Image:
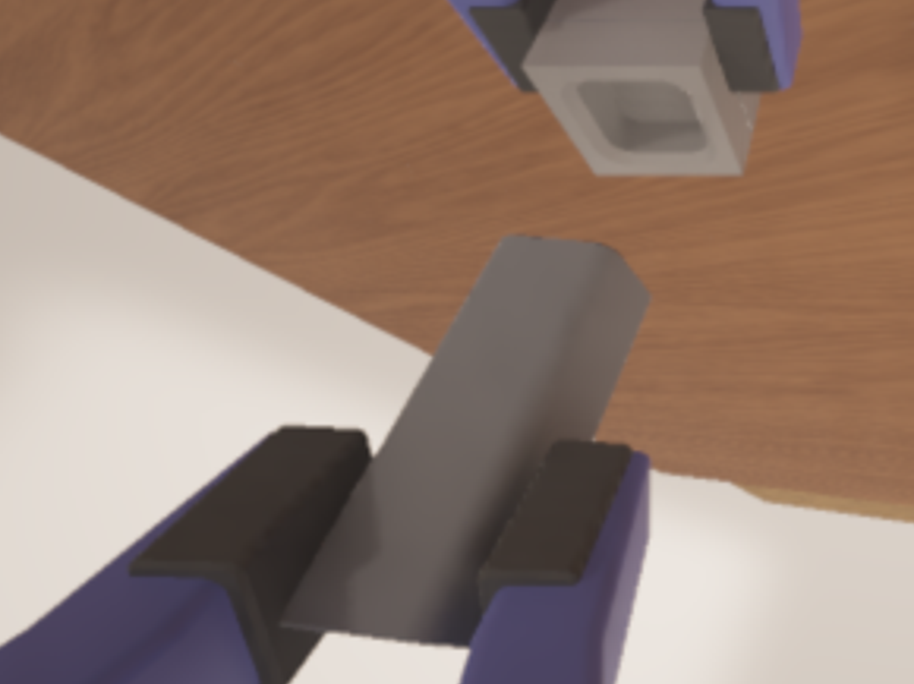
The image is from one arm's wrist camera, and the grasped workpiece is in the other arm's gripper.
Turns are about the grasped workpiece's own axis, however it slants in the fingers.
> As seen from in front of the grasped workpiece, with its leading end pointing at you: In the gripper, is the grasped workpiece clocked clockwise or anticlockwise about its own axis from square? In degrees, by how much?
Clockwise, 12.4°
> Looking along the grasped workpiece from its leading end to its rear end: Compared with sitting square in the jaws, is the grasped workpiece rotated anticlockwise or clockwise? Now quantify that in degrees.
Clockwise, 12.4°
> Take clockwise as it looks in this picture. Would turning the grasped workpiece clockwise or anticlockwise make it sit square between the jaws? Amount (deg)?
Clockwise, 12.4°
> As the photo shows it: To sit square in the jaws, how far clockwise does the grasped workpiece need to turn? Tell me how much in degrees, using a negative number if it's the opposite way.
12.4
